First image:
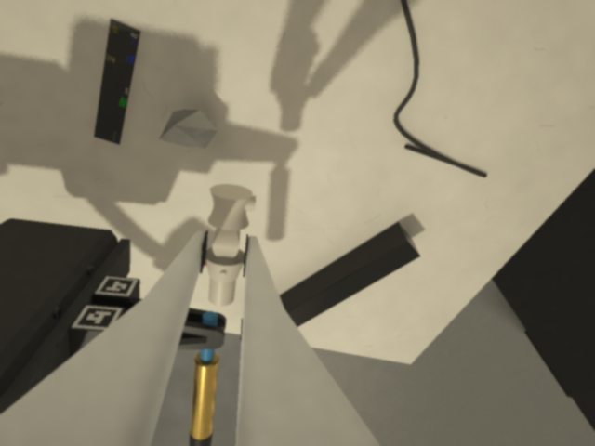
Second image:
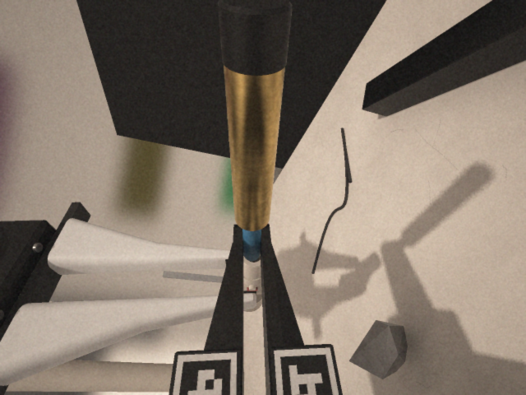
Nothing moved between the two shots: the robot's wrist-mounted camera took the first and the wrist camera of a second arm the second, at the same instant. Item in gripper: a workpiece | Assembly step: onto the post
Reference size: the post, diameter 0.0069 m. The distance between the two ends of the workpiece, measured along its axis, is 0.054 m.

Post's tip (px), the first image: (210, 313)
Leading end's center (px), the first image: (221, 298)
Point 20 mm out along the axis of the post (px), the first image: (213, 277)
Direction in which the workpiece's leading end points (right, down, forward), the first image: [-0.16, 0.90, 0.41]
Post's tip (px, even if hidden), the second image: (251, 254)
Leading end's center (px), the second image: (253, 254)
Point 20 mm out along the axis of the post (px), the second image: (251, 275)
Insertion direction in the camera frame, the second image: [0.04, -0.65, -0.76]
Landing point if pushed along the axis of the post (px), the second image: (254, 245)
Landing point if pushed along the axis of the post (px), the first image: (219, 313)
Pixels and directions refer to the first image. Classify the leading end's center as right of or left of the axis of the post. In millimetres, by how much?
Right, 4 mm
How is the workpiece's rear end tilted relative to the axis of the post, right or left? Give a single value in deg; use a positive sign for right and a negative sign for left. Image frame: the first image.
0
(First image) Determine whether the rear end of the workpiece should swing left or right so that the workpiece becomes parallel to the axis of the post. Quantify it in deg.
0 deg
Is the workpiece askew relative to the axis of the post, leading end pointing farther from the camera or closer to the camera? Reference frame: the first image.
Farther
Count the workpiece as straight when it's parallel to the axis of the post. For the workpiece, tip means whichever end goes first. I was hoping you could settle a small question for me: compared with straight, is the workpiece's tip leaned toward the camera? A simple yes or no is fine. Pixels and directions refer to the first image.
No
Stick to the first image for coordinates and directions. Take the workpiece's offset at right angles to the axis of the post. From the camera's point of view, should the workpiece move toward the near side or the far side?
Toward the near side.
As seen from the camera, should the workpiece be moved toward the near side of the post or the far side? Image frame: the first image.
near
